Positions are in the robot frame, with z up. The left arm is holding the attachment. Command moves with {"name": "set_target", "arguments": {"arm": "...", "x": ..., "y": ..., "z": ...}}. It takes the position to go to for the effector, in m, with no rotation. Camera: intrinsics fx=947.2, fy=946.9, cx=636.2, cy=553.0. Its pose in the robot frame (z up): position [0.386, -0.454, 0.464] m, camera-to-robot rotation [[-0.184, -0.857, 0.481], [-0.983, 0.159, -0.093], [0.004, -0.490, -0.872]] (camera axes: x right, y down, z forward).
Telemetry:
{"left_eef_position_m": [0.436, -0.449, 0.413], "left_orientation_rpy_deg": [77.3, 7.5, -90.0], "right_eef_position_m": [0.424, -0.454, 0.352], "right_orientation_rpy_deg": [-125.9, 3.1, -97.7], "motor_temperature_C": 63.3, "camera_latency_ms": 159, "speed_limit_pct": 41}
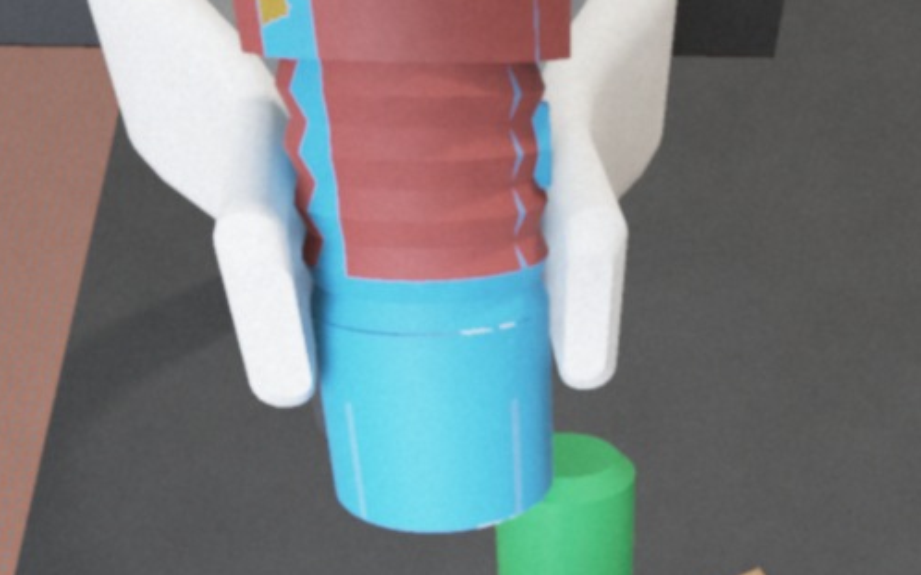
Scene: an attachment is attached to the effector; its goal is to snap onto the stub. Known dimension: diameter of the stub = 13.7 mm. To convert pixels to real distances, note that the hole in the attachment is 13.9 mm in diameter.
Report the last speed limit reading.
41%
